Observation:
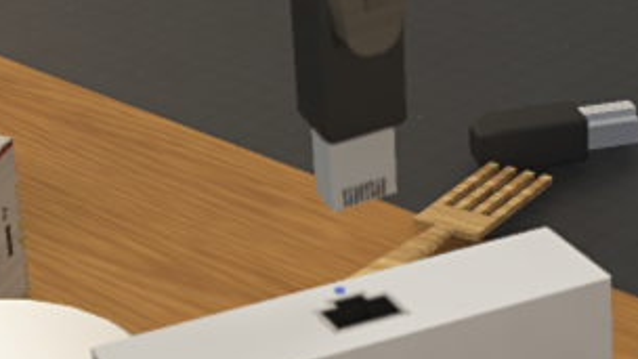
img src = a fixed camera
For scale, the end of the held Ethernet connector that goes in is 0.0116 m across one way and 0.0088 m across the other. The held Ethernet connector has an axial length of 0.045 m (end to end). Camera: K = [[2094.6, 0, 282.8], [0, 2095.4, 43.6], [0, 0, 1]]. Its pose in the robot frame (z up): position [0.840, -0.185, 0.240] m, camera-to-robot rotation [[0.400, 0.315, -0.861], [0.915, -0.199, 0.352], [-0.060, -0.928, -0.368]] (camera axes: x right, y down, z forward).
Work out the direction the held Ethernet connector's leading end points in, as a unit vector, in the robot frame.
[-0.15, 0.07, -0.99]
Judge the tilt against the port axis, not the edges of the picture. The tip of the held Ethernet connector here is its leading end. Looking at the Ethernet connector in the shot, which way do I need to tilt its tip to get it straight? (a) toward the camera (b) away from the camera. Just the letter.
a
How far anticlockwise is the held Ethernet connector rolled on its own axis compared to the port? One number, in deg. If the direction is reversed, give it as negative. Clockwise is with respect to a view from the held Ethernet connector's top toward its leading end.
0
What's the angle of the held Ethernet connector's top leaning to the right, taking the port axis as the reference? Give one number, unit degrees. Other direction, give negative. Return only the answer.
0
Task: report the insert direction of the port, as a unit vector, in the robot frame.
[0.00, 0.00, -1.00]
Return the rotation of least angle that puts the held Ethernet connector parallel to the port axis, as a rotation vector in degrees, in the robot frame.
[-4, -9, 0]
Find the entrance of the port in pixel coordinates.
(361, 312)
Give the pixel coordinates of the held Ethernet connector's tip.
(356, 193)
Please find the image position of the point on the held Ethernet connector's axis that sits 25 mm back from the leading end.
(349, 64)
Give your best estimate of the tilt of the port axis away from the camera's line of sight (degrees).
61°
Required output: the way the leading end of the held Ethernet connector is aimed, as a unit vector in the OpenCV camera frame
[0.06, 0.85, 0.52]
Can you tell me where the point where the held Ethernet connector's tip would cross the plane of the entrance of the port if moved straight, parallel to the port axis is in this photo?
(362, 312)
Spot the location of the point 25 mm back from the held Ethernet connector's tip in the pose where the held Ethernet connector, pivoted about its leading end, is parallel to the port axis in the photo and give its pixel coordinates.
(348, 52)
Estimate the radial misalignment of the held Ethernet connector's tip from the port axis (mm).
0.2 mm
